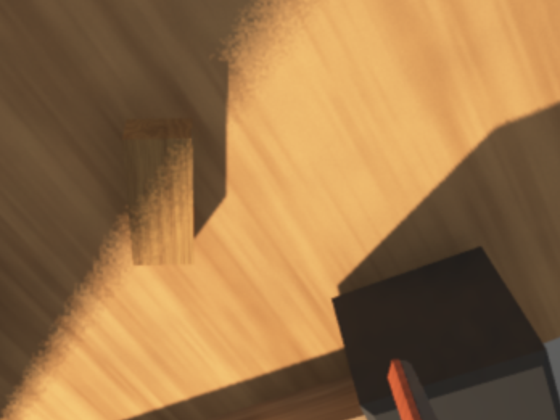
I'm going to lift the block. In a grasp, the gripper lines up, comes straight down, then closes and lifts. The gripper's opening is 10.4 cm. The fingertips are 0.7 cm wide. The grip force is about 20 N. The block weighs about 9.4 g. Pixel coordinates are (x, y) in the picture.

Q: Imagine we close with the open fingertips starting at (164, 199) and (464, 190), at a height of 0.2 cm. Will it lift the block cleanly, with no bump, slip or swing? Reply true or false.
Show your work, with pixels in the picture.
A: Way in: a finger hits the block at (159, 225).
Answer: false
